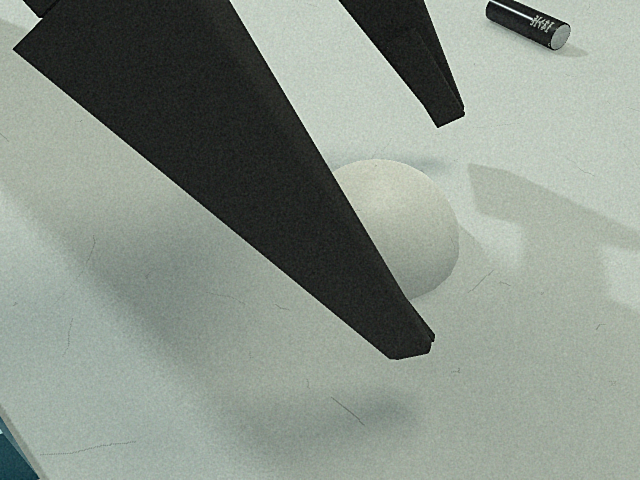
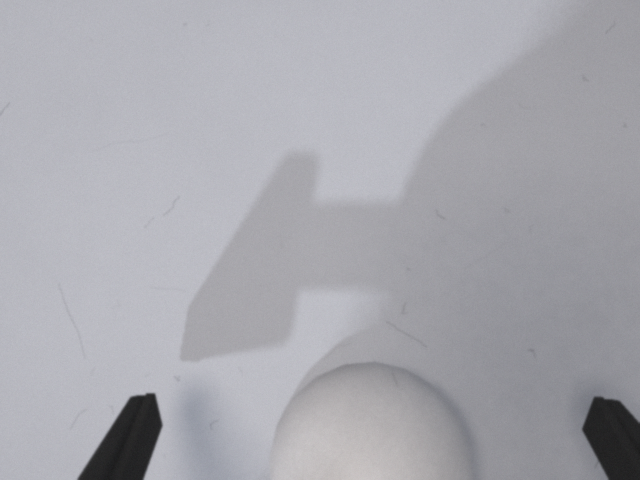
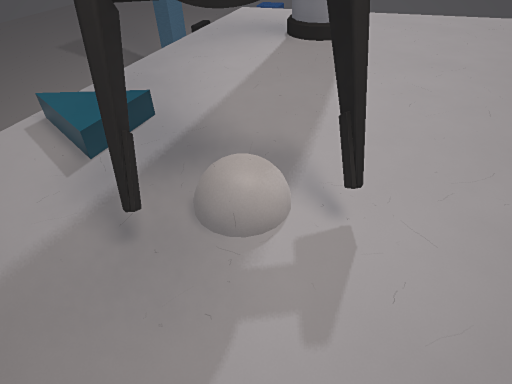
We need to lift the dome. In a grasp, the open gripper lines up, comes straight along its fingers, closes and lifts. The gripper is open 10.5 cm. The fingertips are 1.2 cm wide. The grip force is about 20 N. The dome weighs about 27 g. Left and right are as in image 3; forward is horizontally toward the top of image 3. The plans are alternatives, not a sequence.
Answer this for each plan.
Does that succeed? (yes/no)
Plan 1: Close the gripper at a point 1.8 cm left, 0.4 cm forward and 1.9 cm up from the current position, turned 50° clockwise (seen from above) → no
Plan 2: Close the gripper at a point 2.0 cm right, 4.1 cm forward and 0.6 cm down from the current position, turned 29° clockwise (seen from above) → no
